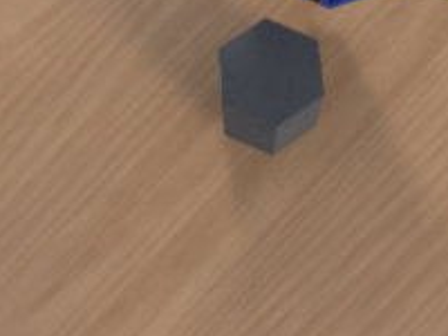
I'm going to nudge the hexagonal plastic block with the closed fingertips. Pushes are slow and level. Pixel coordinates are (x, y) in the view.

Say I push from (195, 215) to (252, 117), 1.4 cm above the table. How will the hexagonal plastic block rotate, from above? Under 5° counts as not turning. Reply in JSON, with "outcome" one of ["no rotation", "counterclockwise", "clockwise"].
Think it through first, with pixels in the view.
In the view, it goes mostly up.
The center of mass is at (269, 89). Projected to the push's height, it's at (268, 93).
The push's line passes through the center of mass.
Pushing up, through the center of mass, slides it with almost no turn.
Answer: {"outcome": "no rotation"}
